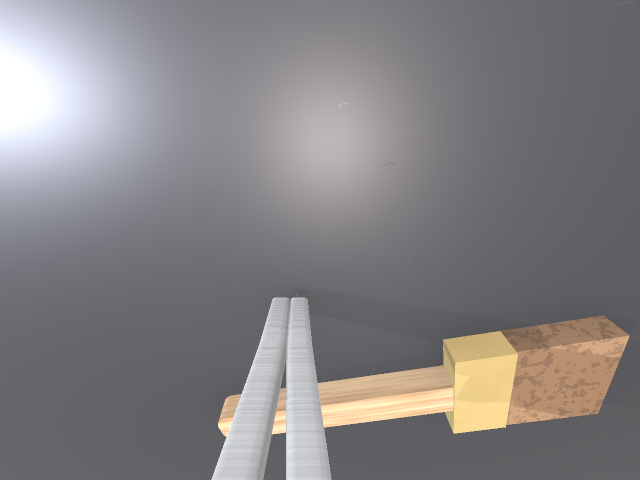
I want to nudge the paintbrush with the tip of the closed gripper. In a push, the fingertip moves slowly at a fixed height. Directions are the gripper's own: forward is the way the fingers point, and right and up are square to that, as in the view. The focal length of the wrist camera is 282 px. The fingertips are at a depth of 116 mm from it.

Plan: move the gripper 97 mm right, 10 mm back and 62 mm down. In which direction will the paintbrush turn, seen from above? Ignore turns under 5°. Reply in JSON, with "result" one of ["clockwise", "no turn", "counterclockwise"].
{"result": "no turn"}

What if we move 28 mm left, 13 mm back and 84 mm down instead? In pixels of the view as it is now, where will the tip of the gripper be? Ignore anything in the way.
[243, 428]

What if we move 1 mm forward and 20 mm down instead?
[292, 334]

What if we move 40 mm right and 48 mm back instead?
[423, 442]
